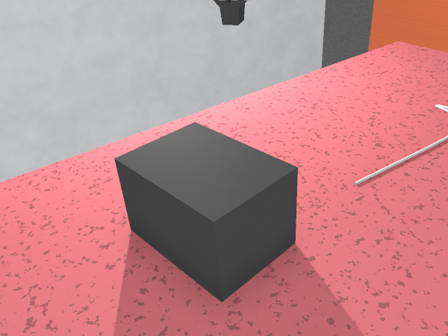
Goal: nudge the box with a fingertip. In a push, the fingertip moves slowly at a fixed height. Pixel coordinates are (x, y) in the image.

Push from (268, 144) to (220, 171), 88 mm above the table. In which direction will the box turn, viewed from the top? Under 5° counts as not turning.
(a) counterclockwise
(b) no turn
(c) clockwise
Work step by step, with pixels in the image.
In the image, it goes mostly left.
The center of mass is at (206, 201). Projected to the push's height, it's at (203, 166).
The push's line passes below the center of mass.
Pushing left, below the center of mass, turns it clockwise.
Answer: c
